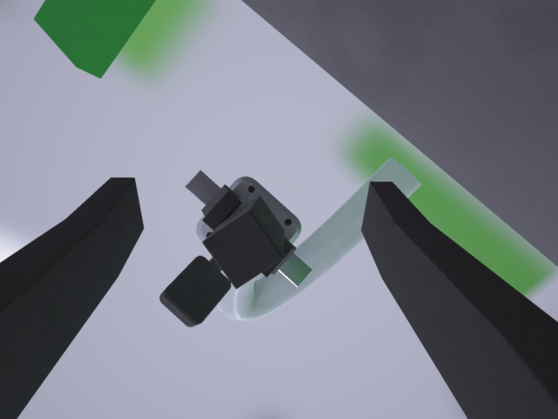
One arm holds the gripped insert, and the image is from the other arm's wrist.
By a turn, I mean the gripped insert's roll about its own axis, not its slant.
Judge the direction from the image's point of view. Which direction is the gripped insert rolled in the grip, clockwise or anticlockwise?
clockwise
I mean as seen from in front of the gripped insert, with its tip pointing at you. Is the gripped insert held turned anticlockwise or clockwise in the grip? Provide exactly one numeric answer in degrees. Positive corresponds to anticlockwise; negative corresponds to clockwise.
-14
